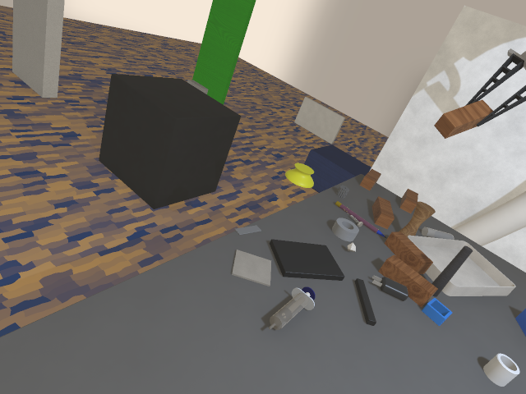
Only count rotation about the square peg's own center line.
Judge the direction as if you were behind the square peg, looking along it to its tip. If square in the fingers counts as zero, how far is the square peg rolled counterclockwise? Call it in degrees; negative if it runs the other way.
8
